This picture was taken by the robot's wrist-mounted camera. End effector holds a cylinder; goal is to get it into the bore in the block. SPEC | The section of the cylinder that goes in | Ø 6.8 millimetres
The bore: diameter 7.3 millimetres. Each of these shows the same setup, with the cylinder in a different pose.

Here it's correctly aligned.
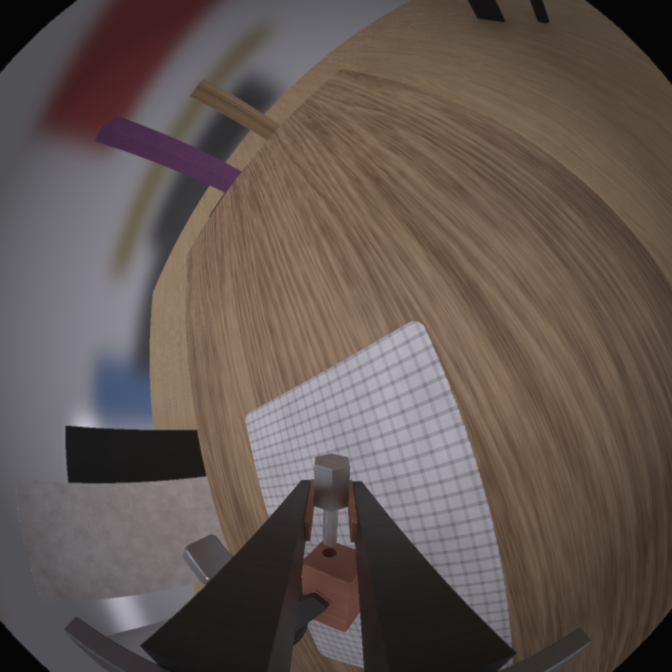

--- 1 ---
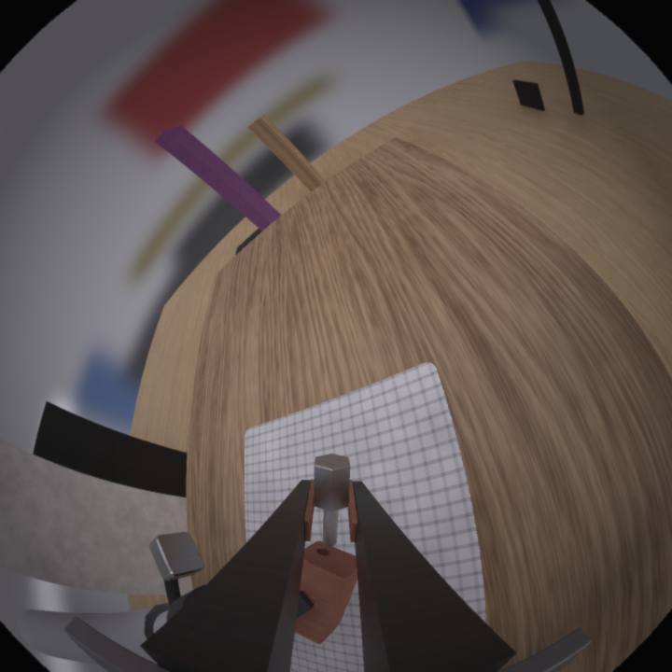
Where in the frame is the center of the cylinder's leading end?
(329, 542)
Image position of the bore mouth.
(323, 551)
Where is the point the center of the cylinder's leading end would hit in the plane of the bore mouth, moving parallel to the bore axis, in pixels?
(327, 552)
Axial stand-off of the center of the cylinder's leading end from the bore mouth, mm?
6 mm
